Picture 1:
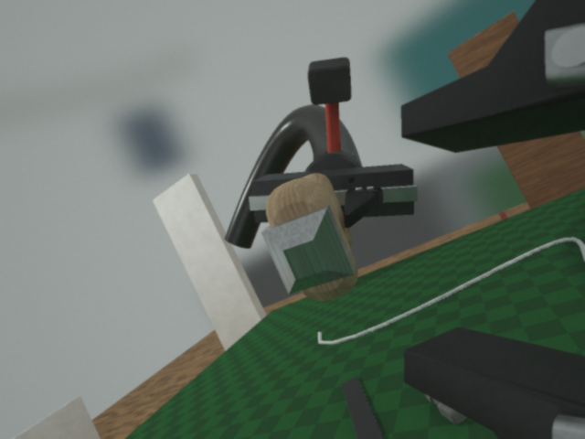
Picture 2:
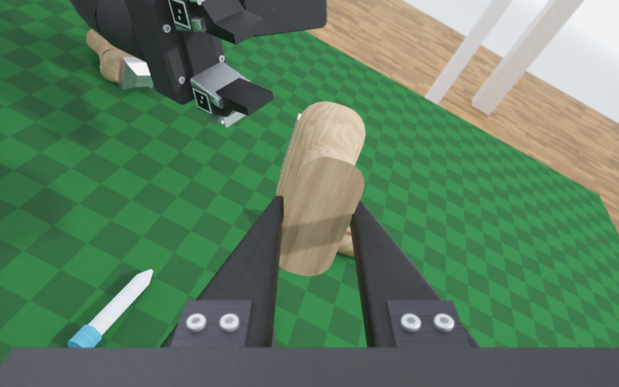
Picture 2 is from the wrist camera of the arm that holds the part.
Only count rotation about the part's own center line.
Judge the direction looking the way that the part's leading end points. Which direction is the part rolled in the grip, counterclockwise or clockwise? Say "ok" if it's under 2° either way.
clockwise

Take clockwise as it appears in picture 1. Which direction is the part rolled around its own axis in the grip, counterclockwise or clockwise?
counterclockwise

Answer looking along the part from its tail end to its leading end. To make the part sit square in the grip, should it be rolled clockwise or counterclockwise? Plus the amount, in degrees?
counterclockwise, 18°

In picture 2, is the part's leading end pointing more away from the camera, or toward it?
away
